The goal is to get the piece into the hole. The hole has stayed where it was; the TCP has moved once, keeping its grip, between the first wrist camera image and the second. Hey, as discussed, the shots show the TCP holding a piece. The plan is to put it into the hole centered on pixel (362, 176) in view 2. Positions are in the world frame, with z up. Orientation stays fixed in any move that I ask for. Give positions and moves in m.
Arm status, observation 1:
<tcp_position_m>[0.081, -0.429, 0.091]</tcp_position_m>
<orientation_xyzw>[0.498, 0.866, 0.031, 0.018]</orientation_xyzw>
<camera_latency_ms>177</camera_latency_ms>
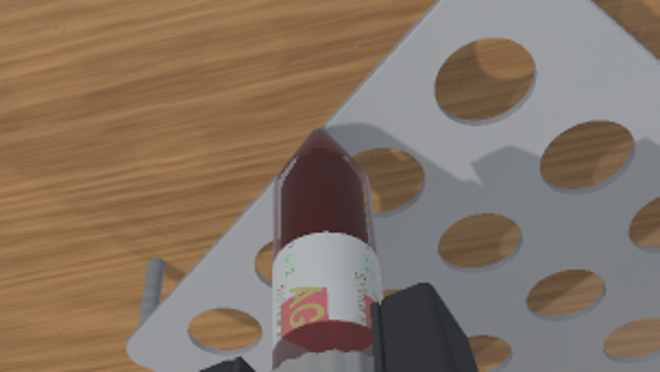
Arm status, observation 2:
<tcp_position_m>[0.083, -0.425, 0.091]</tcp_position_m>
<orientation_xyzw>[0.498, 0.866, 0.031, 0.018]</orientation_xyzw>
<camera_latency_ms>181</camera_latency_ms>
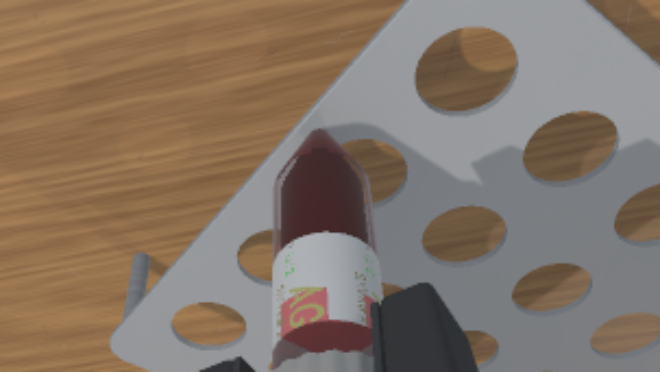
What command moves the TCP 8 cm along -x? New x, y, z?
[0.003, -0.425, 0.091]
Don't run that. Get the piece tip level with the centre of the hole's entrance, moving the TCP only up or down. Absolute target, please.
[0.083, -0.425, 0.091]
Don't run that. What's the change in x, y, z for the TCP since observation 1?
[0.002, 0.004, 0.000]
